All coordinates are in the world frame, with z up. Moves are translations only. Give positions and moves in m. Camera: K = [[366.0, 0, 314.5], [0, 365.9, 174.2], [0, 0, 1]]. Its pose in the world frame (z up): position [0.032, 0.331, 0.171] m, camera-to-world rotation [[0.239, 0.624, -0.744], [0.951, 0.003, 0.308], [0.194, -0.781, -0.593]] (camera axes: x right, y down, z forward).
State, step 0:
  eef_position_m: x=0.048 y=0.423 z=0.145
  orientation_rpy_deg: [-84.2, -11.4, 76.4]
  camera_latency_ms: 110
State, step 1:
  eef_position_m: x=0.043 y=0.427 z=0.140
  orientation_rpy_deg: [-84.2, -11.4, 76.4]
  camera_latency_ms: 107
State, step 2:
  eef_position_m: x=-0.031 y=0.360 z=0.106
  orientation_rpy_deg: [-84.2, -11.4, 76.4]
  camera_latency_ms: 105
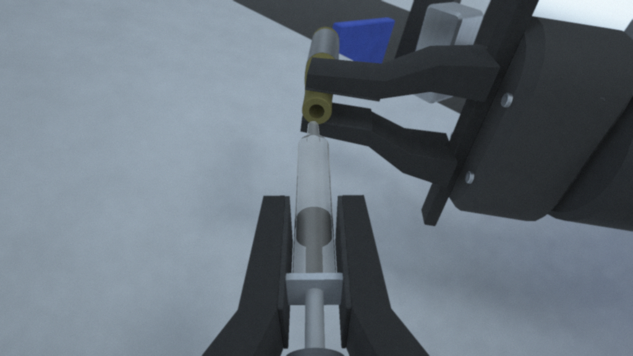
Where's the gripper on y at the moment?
0.360

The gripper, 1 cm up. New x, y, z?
x=-0.031 y=0.360 z=0.116

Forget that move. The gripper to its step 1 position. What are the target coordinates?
x=0.043 y=0.427 z=0.140
